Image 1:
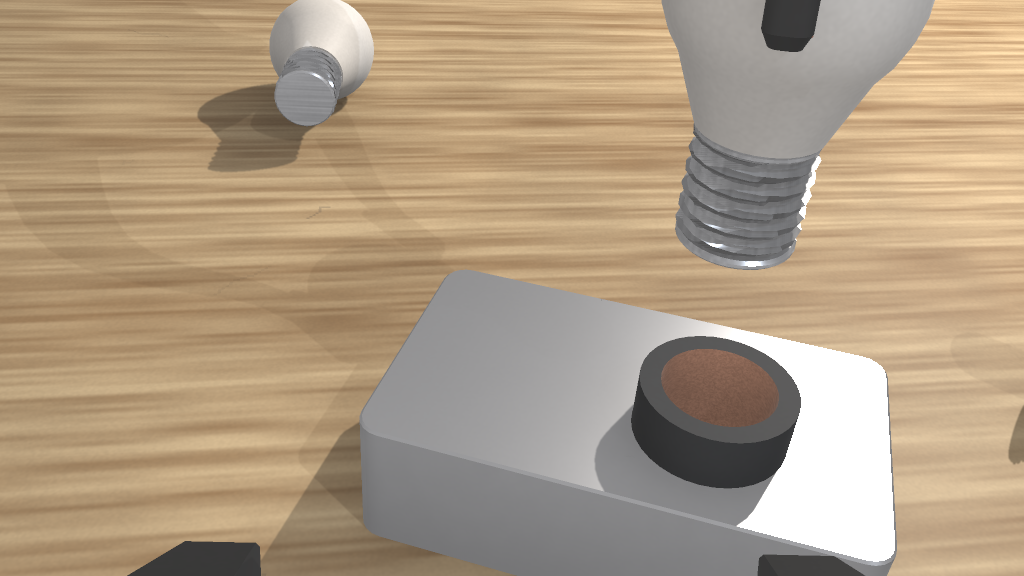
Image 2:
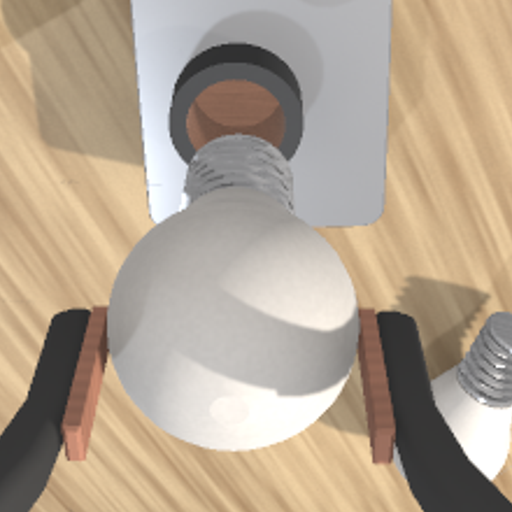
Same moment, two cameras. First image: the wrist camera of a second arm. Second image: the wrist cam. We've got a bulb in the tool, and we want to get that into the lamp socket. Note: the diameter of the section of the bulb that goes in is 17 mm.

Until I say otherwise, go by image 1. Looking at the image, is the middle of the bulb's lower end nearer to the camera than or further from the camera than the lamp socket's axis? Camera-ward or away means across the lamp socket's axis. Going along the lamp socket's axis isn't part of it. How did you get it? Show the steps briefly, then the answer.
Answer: Image 1: leading end at (733, 238), lamp socket at (719, 386)
Image 2: leading end at (239, 179), lamp socket at (235, 125)
Let g be the gap along the axis, d the offset away from image 1's camera, and s the offset to the right in image 1
s ≈ -3.1 mm
In image 1 it looks 20.2 mm out along the axis: 0.78 g + 0.63 d + 0.01 s = 20.2
In image 2 it looks 1.0 mm across the axis (right is positive): 1.0 d + 0.05 s = 1.0
Solving: g = 25.0 mm, d = 1.2 mm
So: Further
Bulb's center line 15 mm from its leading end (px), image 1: (756, 141)
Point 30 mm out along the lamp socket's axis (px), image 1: (762, 217)
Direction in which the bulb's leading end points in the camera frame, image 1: [-0.06, 0.82, 0.57]
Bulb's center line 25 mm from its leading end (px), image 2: (235, 272)
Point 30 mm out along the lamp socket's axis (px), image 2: (231, 212)
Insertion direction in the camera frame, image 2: [0.00, -0.48, 0.88]
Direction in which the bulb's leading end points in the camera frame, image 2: [0.00, -0.48, 0.88]
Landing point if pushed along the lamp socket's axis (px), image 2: (242, 109)
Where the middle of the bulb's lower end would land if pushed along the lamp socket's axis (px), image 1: (700, 376)
